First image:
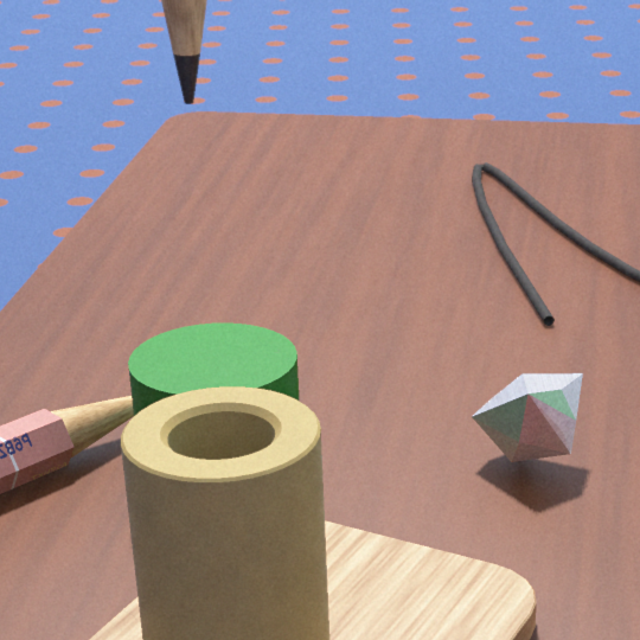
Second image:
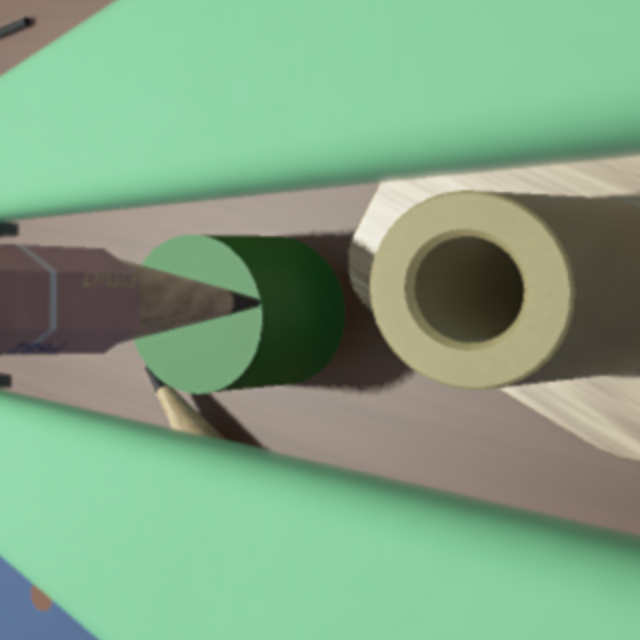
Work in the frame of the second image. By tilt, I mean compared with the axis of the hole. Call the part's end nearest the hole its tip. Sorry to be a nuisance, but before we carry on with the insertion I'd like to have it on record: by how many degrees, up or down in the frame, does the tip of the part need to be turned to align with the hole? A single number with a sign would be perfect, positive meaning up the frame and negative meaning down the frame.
+2°
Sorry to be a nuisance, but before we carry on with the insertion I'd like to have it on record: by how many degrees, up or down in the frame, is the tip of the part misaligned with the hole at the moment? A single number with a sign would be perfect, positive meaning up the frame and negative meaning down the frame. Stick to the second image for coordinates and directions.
-2°
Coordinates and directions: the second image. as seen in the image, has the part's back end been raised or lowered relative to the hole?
it's been raised.
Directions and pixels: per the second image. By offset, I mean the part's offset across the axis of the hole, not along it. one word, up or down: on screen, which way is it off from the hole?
down
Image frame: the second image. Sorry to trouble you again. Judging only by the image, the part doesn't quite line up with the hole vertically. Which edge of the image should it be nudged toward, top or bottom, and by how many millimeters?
Top, 1 mm
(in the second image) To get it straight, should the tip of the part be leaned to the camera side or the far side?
Lean it 2° to the far side.
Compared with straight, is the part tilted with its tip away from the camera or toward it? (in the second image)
It's tilted with its tip toward the camera.
